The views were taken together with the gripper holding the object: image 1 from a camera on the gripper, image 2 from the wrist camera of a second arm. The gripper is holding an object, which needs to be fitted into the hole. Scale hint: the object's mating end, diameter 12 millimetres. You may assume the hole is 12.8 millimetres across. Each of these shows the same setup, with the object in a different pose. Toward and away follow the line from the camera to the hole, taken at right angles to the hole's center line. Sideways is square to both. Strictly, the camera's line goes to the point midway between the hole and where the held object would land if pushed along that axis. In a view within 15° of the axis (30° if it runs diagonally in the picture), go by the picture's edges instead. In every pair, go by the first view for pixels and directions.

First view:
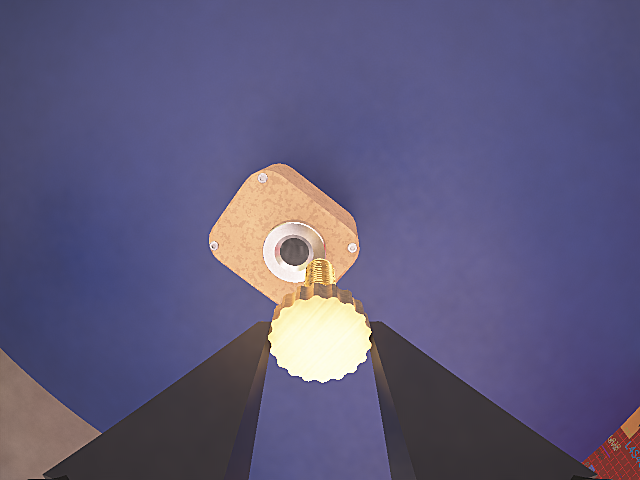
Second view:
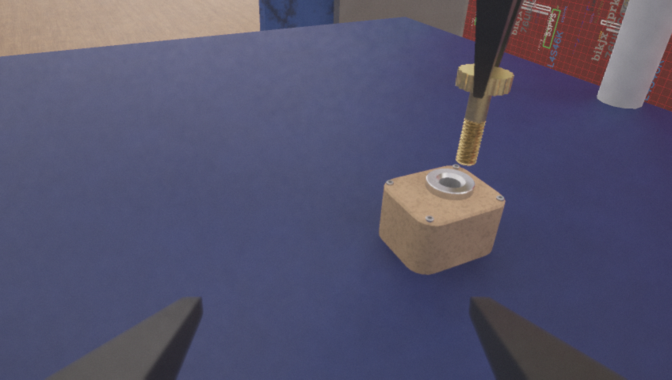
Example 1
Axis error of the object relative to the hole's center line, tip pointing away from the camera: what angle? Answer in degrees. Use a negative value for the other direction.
0.8
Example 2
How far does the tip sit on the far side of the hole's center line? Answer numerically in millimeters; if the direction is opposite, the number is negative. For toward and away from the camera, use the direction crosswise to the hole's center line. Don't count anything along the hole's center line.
1.7
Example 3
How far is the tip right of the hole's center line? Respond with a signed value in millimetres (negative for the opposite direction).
12.5
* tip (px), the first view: (320, 271)
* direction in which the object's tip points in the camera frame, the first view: [0.00, -0.29, 0.96]

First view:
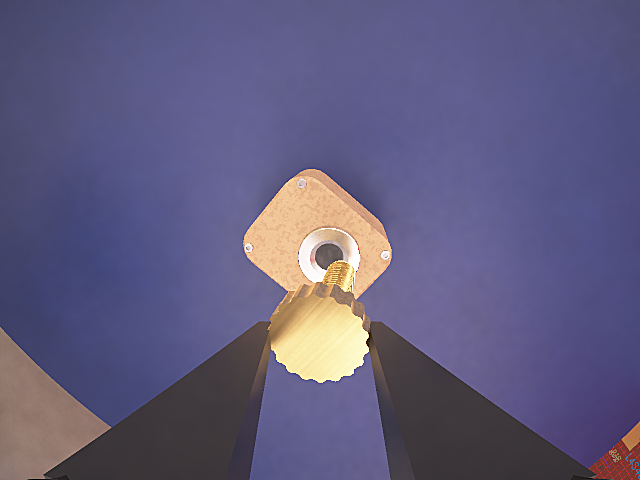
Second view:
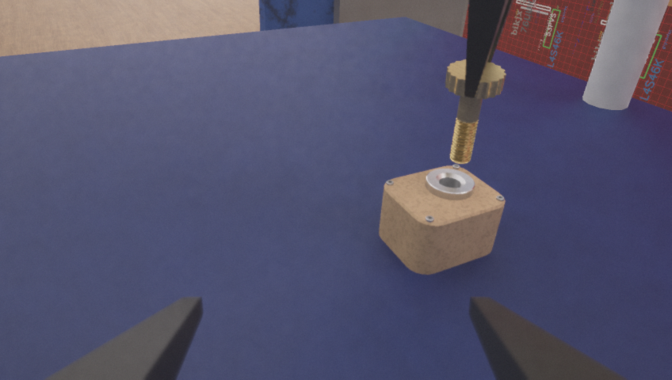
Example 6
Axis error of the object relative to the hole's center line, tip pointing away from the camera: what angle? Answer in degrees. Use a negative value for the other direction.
0.0
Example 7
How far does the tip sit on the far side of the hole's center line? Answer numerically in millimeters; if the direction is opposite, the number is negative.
1.6
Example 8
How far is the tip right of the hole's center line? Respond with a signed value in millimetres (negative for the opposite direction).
6.0
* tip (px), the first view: (341, 273)
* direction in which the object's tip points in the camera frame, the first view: [0.18, -0.27, 0.95]

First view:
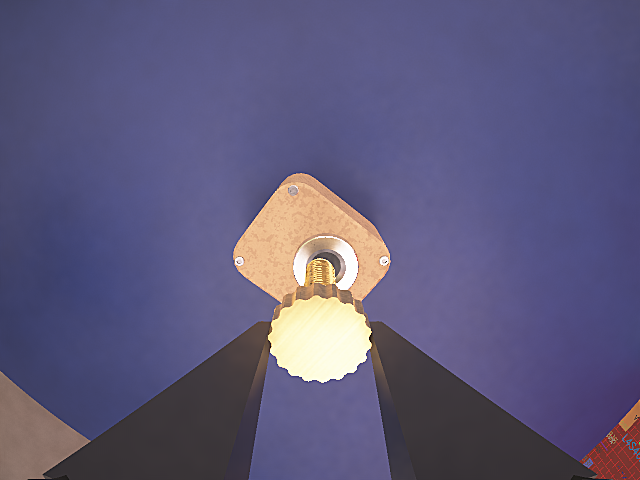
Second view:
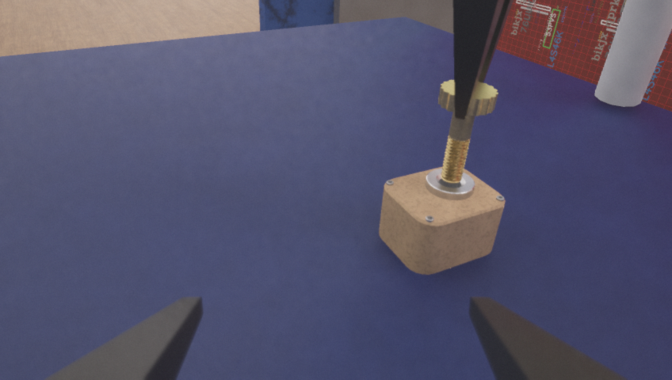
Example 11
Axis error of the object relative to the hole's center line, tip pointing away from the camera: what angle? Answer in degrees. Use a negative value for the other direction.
0.0
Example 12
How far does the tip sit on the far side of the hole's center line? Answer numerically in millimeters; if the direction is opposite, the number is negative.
0.3
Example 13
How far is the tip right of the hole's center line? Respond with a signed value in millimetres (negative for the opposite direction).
-2.4
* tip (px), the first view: (320, 271)
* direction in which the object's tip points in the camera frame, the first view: [0.00, -0.29, 0.96]

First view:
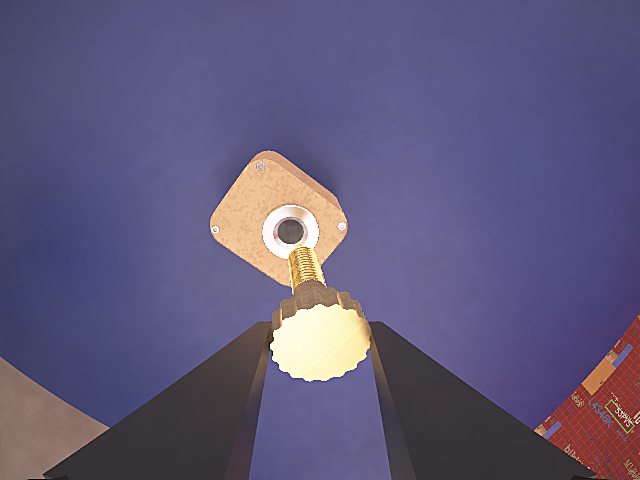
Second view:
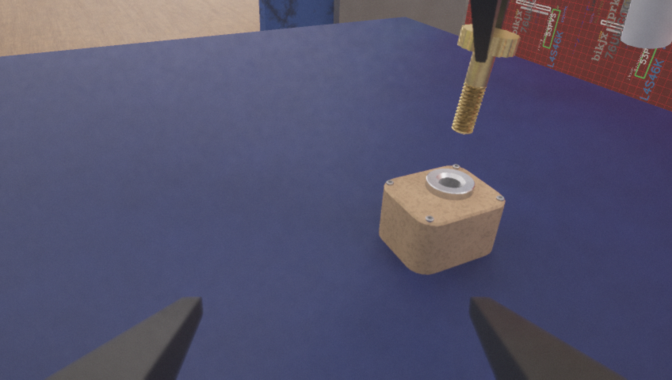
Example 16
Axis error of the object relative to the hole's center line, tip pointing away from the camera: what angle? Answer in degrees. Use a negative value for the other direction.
-4.1
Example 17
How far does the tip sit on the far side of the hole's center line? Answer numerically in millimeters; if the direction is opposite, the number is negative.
0.0
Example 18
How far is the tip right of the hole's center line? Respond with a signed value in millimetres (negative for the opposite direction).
5.0
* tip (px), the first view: (302, 257)
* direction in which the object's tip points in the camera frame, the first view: [-0.14, -0.42, 0.90]

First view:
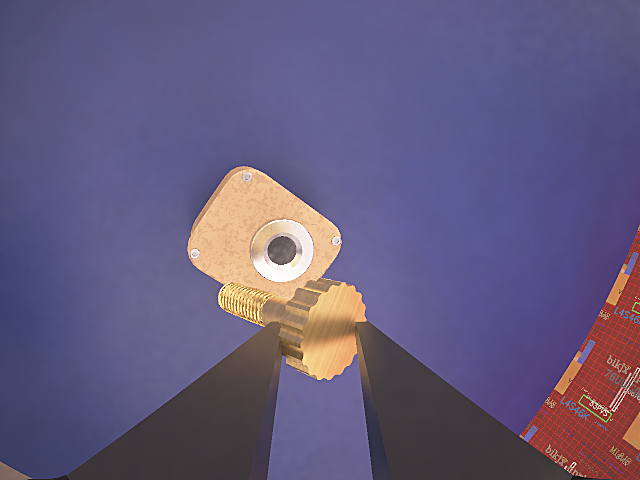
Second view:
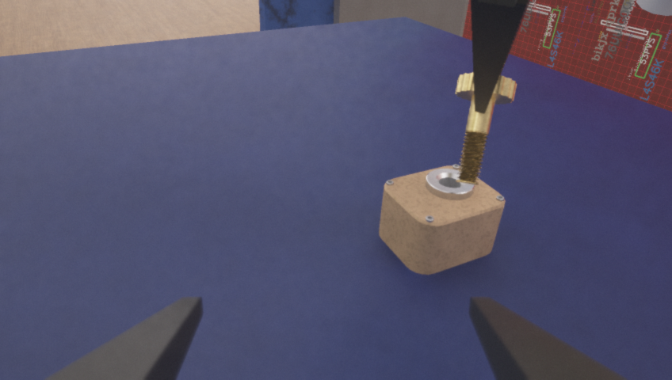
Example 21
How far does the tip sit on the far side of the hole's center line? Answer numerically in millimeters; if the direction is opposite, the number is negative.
4.6
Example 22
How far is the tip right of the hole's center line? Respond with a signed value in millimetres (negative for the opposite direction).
-26.5
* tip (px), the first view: (230, 296)
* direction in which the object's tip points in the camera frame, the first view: [-0.74, -0.08, 0.67]

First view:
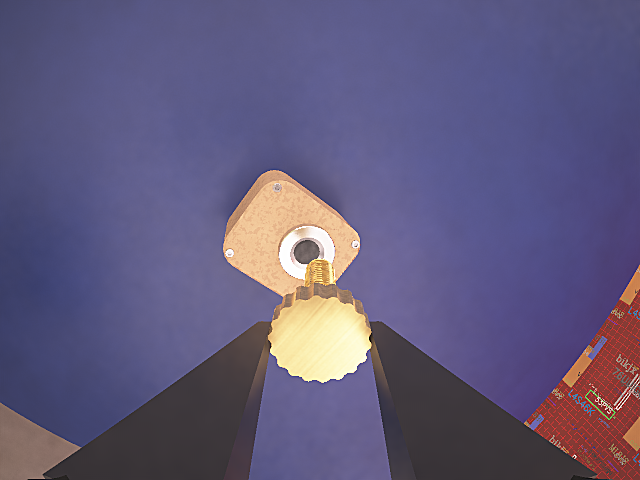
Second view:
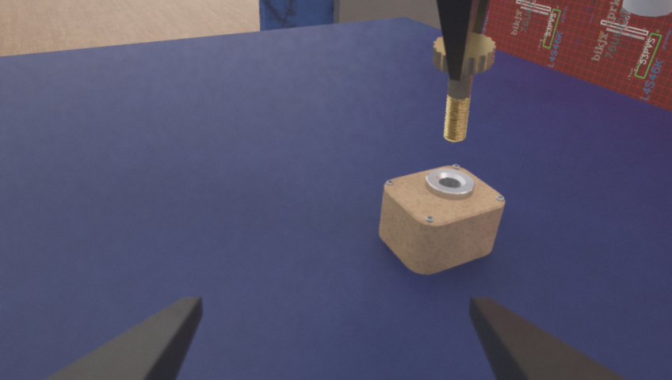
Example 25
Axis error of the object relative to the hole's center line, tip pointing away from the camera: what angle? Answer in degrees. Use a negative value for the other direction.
6.7
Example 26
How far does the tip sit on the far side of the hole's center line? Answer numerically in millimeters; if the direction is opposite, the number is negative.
-2.1
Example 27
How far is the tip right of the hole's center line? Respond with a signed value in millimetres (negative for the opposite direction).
1.8
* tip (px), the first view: (320, 271)
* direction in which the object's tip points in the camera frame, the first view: [0.00, -0.29, 0.96]
